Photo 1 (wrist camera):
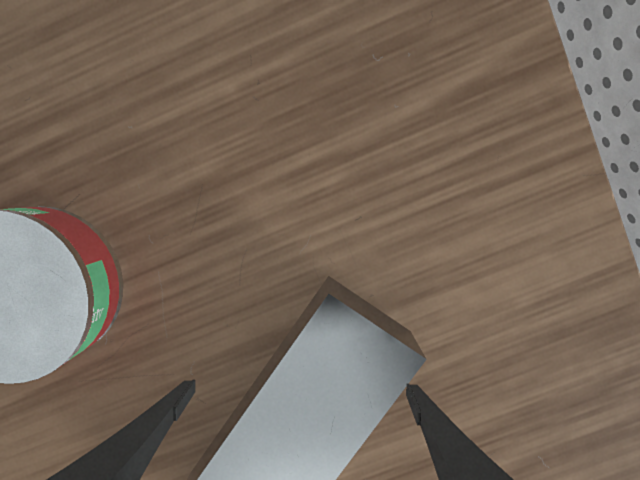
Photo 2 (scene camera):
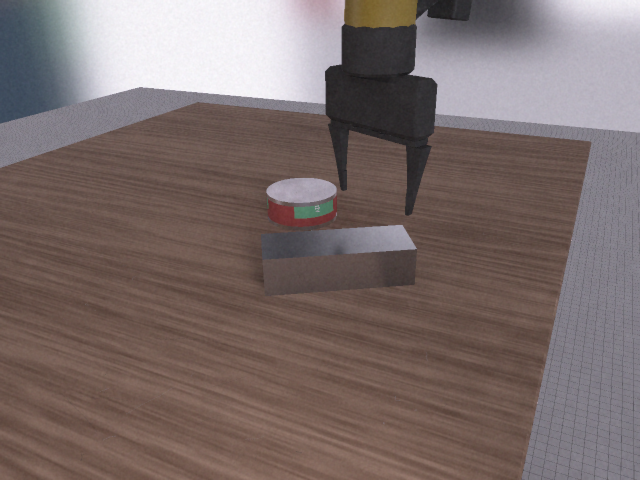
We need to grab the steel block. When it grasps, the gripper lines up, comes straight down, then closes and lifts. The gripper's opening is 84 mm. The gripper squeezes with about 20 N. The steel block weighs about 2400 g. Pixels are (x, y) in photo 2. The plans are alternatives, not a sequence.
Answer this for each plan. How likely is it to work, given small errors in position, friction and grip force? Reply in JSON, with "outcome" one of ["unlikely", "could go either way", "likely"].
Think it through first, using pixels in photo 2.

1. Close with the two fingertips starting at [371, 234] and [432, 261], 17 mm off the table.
Way in: clear.
The fingers overlap it by 22 mm from their tips.
They meet a corner or a slope.
That's too steep for friction to hold.
Answer: {"outcome": "unlikely"}

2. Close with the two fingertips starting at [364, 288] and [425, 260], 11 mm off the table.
Way in: clear.
The fingers overlap it by 28 mm from their tips.
They meet a corner or a slope.
That's too steep for friction to hold.
Answer: {"outcome": "unlikely"}
